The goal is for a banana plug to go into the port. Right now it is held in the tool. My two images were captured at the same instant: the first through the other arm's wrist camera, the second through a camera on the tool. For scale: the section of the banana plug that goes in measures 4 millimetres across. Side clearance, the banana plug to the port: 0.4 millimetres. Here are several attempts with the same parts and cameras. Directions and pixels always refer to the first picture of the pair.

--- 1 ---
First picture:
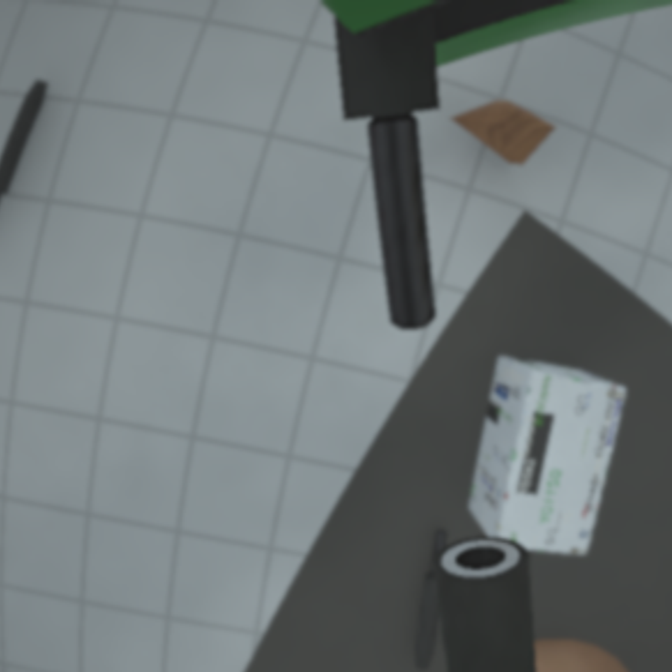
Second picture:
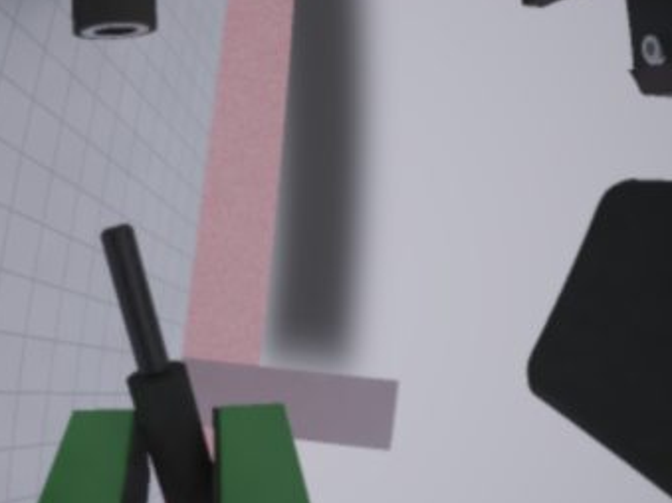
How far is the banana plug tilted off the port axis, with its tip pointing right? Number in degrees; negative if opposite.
1
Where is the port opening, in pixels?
[480, 558]

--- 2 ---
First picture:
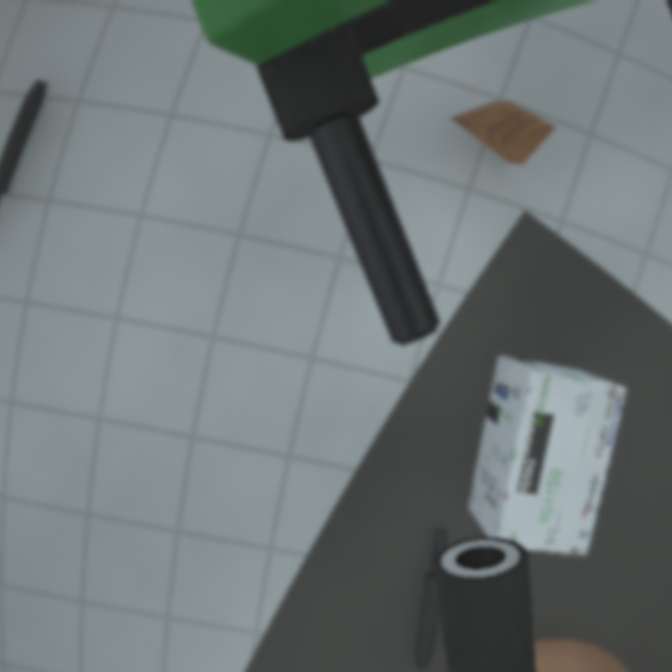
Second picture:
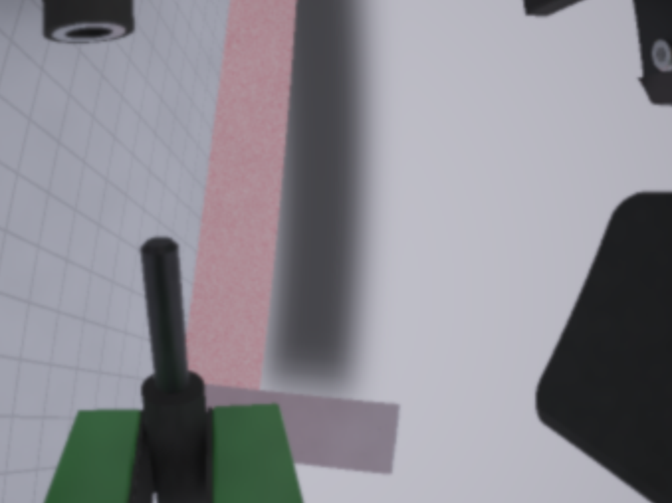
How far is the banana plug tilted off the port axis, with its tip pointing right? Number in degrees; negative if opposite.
16
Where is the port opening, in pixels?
[480, 558]

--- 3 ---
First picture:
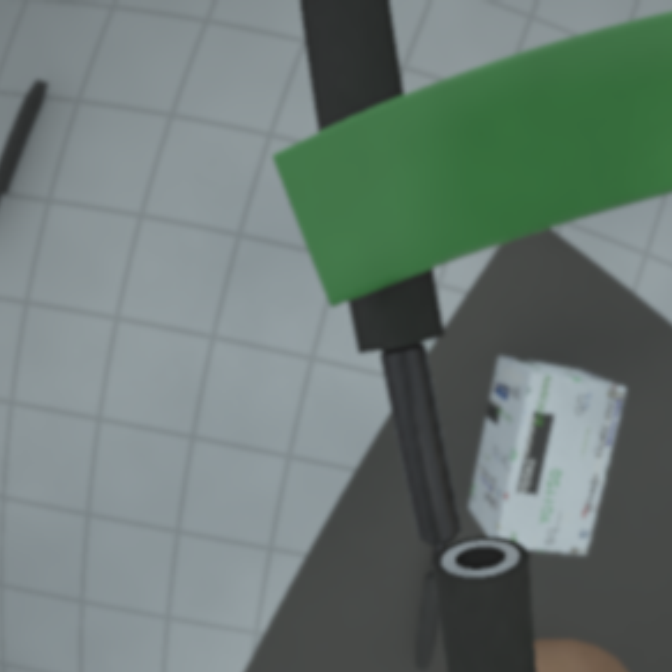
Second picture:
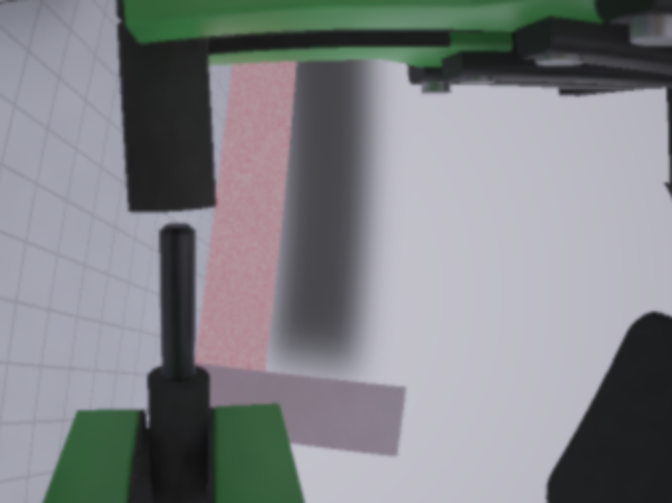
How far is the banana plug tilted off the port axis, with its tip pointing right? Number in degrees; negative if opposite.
5
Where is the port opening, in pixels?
[480, 558]

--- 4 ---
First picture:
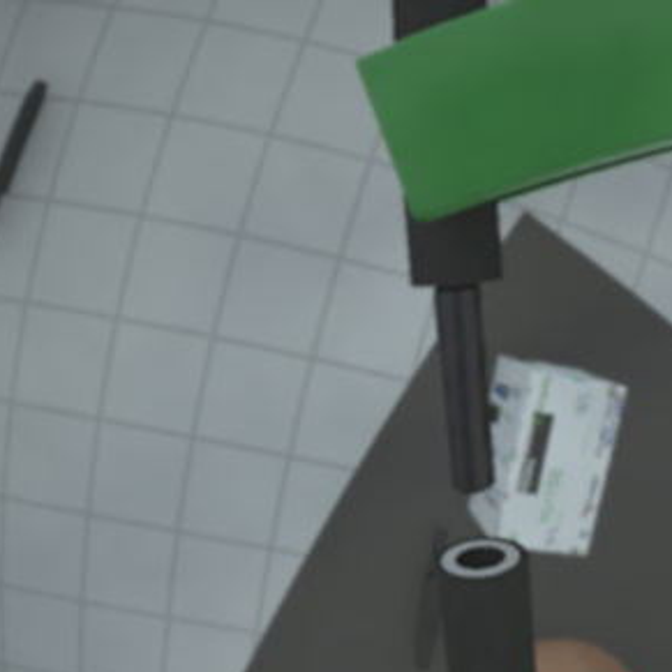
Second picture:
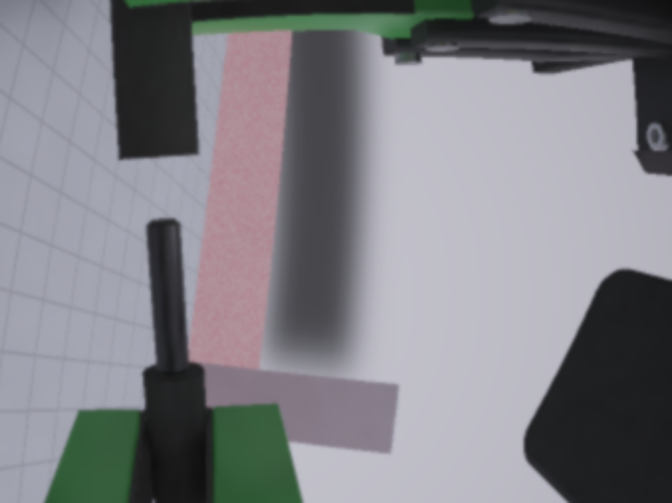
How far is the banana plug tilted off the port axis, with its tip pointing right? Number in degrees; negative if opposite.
0
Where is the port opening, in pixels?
[480, 558]
